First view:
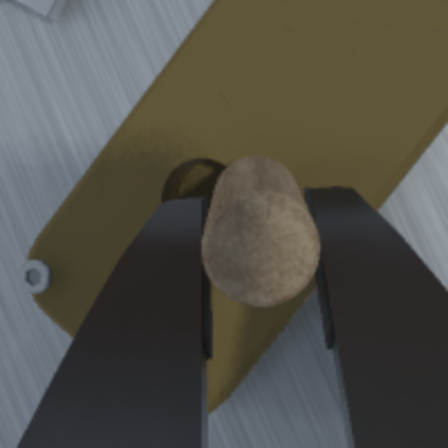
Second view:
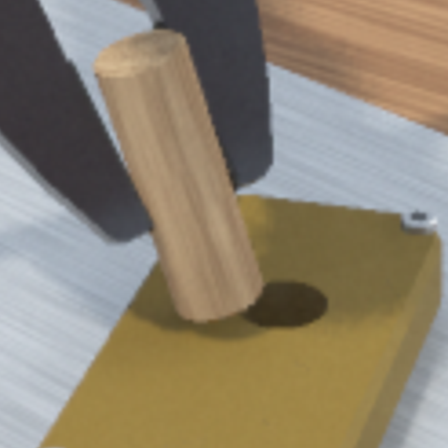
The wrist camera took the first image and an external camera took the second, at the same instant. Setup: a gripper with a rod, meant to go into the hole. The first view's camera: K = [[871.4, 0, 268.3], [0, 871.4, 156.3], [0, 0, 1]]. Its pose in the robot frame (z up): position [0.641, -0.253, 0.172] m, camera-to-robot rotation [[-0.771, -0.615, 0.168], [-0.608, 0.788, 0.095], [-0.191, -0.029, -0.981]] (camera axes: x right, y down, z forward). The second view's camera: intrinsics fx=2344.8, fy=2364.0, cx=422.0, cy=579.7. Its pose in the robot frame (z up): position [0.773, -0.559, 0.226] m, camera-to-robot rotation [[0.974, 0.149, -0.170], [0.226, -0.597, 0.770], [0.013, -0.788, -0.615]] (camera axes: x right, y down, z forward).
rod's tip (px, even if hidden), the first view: [256, 197]
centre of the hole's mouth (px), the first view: [201, 200]
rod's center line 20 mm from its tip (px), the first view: [258, 215]
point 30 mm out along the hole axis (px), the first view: [150, 204]
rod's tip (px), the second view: [220, 299]
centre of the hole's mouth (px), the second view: [282, 304]
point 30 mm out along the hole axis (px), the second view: [277, 147]
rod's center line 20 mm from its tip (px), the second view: [186, 195]
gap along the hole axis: 4 mm
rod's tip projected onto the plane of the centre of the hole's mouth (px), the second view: [221, 320]
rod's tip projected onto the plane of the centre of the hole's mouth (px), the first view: [261, 197]
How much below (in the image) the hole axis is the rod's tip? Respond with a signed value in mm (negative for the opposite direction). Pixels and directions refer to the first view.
-1
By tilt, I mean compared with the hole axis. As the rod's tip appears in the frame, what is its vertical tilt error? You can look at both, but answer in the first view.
Tip tilted up
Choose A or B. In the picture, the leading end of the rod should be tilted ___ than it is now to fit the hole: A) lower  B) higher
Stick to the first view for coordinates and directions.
A
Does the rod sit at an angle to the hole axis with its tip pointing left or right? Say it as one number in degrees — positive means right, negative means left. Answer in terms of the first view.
-12
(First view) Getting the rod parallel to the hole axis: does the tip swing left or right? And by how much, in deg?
12° right
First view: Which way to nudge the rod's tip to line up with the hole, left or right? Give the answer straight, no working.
left
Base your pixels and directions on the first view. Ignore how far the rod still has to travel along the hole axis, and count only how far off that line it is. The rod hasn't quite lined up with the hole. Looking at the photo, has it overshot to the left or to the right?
It has overshot to the right.
